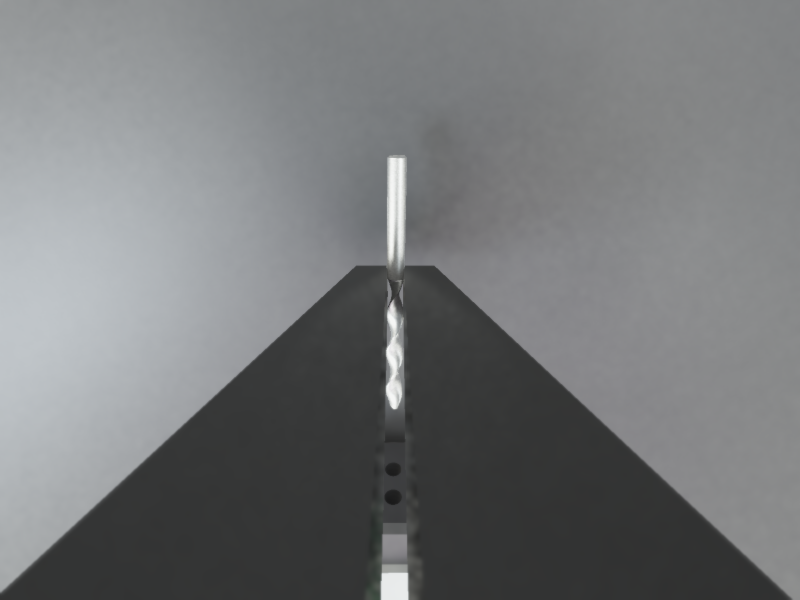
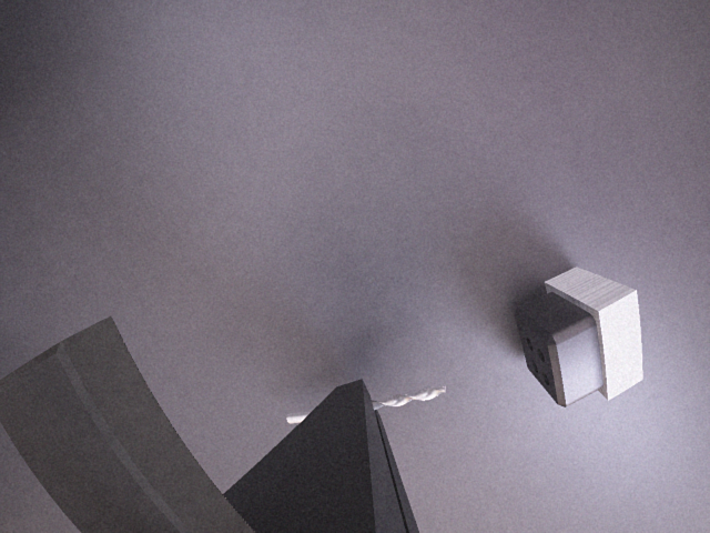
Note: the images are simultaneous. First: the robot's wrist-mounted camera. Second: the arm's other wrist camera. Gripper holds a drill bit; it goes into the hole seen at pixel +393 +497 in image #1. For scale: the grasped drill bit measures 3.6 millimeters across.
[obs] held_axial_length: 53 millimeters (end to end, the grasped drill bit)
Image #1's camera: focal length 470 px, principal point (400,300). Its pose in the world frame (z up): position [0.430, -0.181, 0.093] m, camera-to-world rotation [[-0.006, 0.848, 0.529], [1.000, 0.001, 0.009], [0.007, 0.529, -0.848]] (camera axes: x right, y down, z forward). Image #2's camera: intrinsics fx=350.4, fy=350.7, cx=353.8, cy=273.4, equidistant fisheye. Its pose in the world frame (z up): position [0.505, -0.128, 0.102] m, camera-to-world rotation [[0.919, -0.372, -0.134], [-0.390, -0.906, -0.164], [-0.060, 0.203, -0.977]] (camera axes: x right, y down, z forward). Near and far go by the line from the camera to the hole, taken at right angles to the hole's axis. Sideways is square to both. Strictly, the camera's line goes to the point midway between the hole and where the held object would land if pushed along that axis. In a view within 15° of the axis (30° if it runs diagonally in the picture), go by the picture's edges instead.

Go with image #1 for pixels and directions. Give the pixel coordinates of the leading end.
(393,404)

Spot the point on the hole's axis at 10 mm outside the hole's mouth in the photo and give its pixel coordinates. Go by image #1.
(393,470)

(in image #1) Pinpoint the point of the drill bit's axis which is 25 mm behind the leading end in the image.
(395,297)

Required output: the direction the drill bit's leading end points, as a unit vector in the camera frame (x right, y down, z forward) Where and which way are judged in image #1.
[-0.02, 0.94, 0.34]

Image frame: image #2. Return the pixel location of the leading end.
(445,389)

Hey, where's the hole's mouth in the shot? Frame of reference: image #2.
(541,355)

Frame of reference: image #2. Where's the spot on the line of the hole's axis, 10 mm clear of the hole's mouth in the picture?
(508,370)

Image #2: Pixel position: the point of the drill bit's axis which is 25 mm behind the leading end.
(363,406)

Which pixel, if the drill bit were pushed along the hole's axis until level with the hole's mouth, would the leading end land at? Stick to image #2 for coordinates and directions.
(536,350)

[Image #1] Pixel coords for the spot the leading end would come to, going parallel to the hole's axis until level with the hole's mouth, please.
(393,486)

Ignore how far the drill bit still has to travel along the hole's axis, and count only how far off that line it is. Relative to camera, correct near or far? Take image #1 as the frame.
Near

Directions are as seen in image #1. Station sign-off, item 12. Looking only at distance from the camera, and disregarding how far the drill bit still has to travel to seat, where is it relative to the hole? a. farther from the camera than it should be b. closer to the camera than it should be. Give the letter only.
a

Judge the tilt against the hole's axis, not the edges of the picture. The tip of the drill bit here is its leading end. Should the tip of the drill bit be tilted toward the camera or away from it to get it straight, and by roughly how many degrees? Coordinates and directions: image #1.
Away from the camera, 12°

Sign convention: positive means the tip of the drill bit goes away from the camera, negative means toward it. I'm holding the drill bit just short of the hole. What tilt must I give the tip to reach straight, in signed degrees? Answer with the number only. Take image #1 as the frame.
12

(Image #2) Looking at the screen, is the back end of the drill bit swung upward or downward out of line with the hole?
upward

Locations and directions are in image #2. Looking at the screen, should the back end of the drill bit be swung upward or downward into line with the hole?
downward
